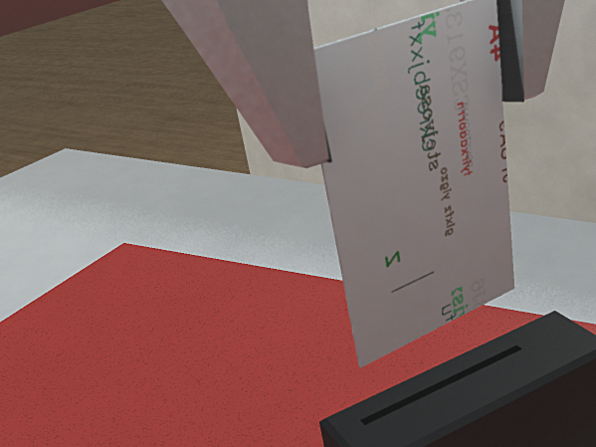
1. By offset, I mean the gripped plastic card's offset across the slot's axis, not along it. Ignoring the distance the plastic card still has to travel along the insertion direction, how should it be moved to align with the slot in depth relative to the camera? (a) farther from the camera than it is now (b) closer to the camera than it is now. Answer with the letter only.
a

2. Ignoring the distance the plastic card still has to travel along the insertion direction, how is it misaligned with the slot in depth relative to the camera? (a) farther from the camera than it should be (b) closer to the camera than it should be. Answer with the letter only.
b

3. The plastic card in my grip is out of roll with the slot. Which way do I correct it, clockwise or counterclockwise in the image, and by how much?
Clockwise, by 2°.

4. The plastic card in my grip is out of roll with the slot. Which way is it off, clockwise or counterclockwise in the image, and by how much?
Counterclockwise, by 2°.

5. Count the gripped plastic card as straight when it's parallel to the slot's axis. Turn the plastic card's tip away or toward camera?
toward

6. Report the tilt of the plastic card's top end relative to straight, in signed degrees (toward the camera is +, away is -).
+2°
